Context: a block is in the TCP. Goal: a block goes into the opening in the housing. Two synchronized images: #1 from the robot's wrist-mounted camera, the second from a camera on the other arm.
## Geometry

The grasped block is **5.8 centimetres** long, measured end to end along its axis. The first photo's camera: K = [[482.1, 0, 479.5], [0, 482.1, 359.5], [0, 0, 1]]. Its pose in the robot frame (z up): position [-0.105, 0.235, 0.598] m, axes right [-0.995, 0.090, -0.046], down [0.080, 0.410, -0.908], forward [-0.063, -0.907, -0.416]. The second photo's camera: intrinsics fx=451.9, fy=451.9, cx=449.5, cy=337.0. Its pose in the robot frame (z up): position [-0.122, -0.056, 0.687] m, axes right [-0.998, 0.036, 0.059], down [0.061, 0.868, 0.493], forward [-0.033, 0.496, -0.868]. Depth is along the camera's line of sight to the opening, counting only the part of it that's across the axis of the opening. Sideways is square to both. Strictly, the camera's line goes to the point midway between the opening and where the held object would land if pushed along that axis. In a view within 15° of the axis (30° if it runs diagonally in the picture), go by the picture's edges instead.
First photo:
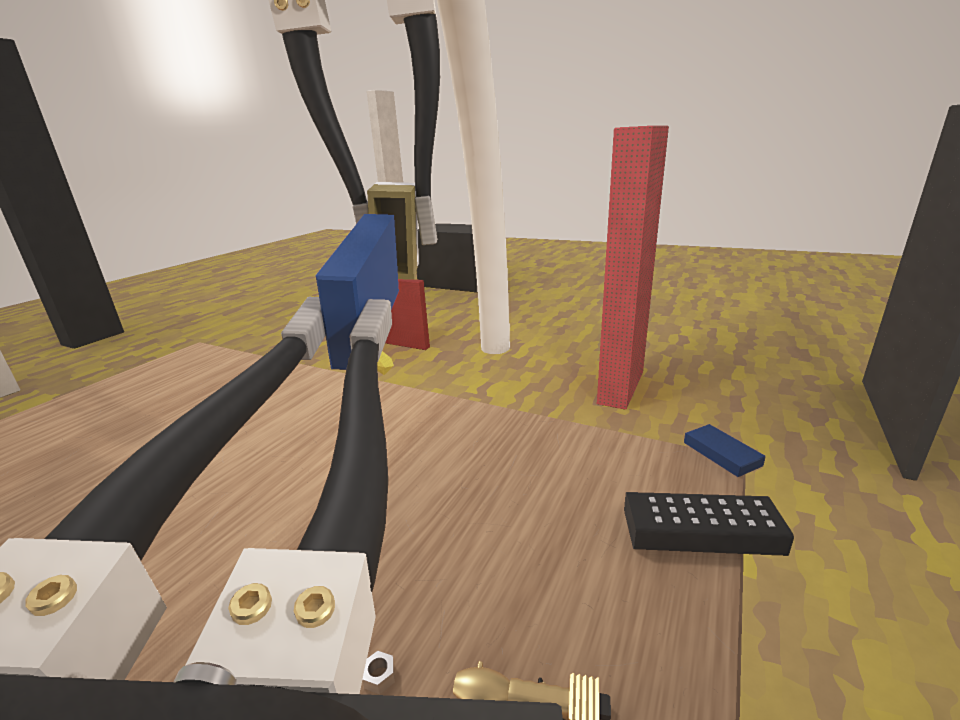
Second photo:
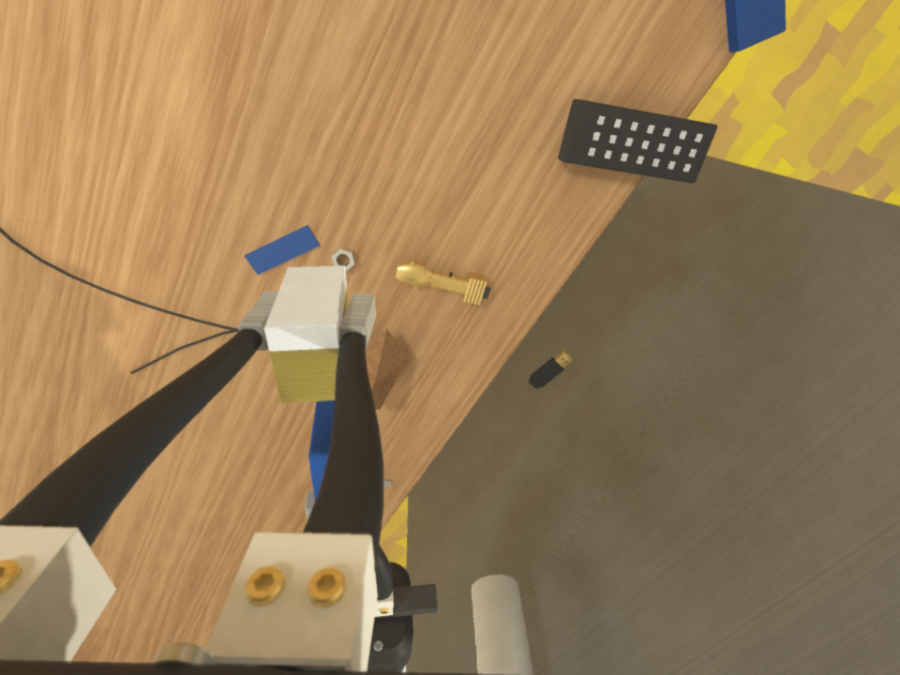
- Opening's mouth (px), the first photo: x=391, y=237
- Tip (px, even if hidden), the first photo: x=382, y=253
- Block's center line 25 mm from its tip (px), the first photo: x=368, y=279
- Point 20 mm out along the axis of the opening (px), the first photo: x=384, y=249
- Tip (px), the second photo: x=328, y=419
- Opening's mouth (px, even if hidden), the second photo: x=320, y=363
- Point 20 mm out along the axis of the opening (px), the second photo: x=327, y=409
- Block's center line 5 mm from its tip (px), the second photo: x=329, y=428
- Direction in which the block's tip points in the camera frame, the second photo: [0.10, -0.79, -0.61]
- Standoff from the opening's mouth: 25 mm
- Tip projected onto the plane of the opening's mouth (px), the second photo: x=320, y=362
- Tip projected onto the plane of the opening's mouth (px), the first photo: x=391, y=237
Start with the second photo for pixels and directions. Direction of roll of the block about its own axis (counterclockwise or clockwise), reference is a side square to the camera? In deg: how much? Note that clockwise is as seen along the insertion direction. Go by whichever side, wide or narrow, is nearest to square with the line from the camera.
8 degrees counterclockwise
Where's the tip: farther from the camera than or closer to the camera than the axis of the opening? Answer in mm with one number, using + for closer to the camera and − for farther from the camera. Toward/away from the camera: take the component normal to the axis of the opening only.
0
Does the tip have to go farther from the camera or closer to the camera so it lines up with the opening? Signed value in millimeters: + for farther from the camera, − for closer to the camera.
0
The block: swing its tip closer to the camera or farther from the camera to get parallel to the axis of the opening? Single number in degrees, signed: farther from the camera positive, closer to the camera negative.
6
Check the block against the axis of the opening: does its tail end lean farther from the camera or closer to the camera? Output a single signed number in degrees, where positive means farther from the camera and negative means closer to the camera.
6
